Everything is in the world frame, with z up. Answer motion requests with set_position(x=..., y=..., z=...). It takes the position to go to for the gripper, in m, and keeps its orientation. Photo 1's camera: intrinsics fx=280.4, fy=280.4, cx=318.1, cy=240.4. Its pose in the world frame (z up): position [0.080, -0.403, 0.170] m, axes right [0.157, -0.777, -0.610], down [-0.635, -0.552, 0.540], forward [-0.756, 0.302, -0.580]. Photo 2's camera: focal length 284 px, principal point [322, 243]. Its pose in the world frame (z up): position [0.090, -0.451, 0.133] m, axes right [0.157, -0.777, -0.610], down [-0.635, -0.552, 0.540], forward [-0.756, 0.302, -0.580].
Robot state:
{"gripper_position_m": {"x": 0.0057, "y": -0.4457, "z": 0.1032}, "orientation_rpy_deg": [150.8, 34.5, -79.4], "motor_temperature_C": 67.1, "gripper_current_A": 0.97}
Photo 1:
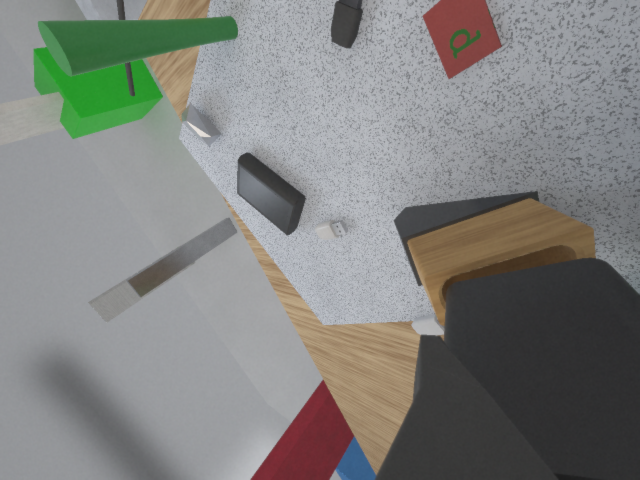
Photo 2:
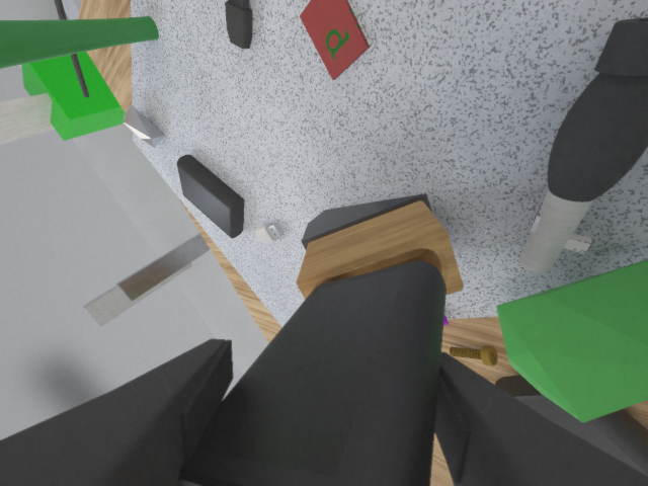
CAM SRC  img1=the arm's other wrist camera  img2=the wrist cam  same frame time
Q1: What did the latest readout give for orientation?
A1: [150.8, 34.5, -79.4]
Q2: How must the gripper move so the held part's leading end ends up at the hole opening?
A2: set_position(x=-0.0039, y=-0.4448, z=0.0914)
